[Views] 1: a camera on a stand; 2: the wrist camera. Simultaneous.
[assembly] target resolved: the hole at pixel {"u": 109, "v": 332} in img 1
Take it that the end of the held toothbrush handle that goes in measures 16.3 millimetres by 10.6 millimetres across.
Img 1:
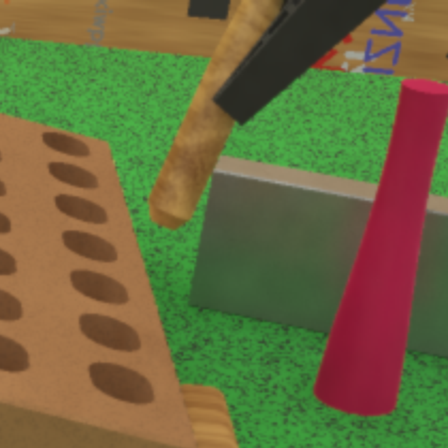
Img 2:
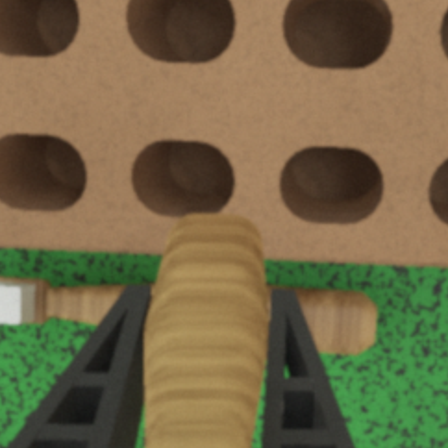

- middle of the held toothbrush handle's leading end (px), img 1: (162, 223)
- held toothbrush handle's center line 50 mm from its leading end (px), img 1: (247, 36)
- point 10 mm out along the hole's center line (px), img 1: (122, 296)
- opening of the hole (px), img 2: (182, 179)
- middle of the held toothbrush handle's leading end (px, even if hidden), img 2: (215, 236)
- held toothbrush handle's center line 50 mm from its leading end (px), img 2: (205, 363)
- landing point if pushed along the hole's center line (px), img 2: (237, 211)
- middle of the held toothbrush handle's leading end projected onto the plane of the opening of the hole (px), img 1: (128, 320)

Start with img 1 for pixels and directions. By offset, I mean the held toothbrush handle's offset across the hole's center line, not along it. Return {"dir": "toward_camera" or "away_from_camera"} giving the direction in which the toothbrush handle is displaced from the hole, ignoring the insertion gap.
{"dir": "away_from_camera"}

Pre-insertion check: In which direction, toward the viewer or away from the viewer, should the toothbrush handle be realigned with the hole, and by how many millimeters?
Toward the viewer, 13 mm

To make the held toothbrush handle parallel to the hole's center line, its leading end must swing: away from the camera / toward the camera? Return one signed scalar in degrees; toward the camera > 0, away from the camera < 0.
-9.4

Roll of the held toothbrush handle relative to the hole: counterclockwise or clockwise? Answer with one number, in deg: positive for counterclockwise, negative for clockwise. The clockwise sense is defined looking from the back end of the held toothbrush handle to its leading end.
-0.4

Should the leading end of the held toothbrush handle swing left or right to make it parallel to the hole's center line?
right

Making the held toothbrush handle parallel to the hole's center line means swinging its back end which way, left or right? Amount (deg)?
left, 4.9°
